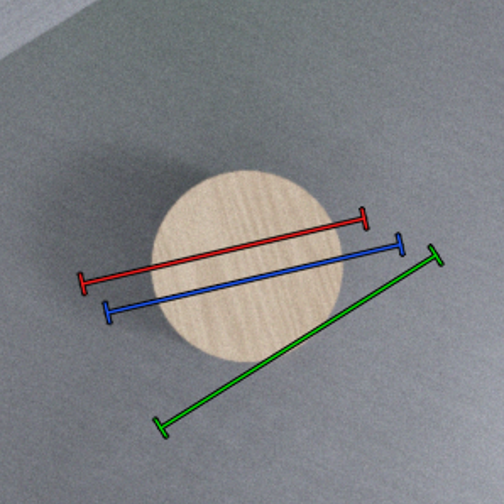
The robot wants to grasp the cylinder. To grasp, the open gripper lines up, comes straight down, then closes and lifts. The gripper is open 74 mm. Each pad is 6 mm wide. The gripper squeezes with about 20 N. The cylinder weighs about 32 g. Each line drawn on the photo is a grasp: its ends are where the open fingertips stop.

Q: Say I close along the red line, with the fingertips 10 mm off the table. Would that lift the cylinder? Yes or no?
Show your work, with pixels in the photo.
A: Open fingertips: [82, 284] and [364, 218]
Way in: clear.
The fingers overlap it by 24 mm from their tips.
Width at the pads: 44 mm
Once gripped, the pads press on it head-on.
Weight: about 32 g
Center of mass: [246, 269], 6 mm horizontally from the middle of where it's gripped
The pads can hold that.
Answer: Yes
